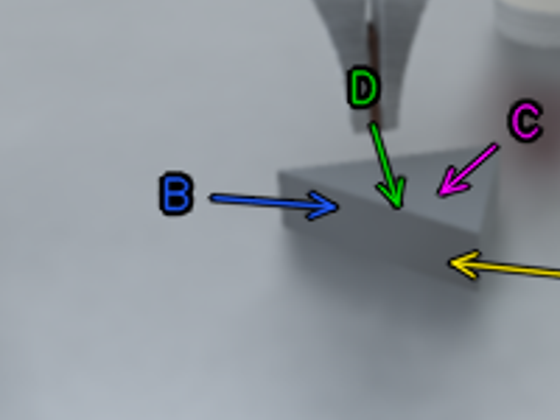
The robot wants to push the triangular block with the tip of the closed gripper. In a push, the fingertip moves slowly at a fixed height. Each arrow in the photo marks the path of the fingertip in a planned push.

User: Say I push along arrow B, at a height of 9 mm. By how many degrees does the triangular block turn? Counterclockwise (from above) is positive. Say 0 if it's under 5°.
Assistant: 0
